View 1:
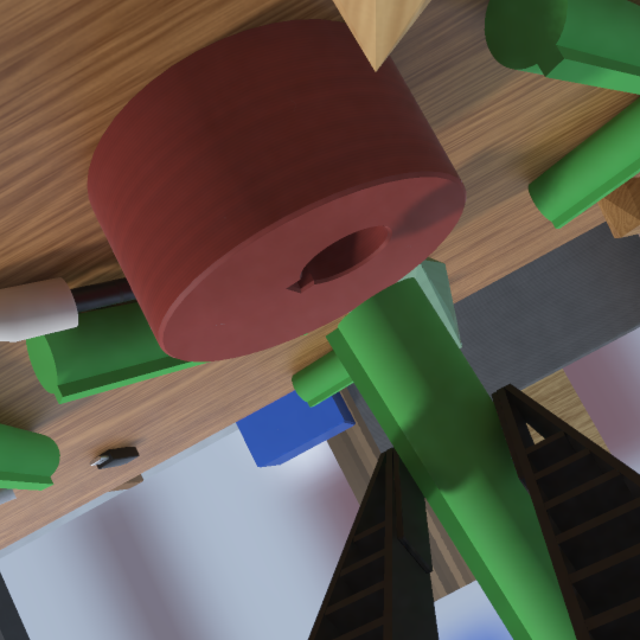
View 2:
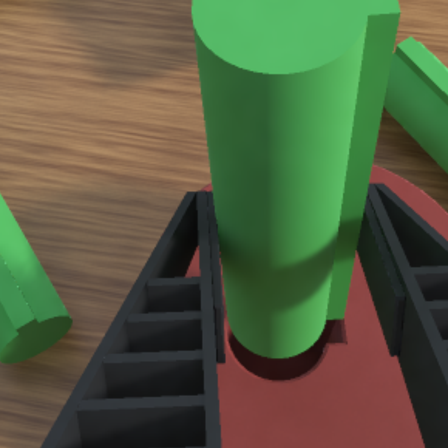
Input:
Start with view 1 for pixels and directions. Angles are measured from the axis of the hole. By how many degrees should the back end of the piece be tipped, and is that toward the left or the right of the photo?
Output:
4°, toward the left.
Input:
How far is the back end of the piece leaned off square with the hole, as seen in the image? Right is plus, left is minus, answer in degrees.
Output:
4°
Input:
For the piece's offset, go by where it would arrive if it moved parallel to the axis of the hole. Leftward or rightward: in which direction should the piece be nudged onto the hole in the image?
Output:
Leftward
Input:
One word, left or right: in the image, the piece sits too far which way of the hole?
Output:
right
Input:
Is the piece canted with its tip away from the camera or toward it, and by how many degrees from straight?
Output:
Tip toward the camera, 4°
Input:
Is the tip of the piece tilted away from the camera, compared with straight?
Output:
No
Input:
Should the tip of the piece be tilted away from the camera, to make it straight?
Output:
Yes
